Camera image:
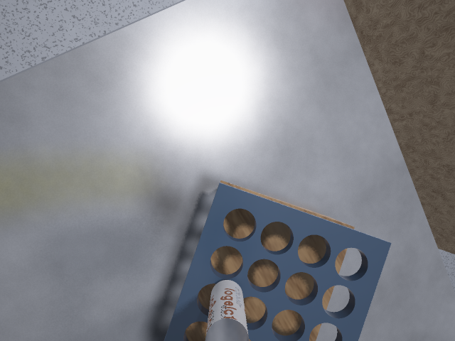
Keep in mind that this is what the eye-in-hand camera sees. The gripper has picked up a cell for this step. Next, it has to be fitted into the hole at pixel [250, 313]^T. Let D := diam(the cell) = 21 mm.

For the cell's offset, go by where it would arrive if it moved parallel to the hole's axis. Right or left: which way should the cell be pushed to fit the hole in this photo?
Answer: It should be pushed to the right.
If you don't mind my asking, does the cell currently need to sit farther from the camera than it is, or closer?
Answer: farther
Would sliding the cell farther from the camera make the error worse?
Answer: No
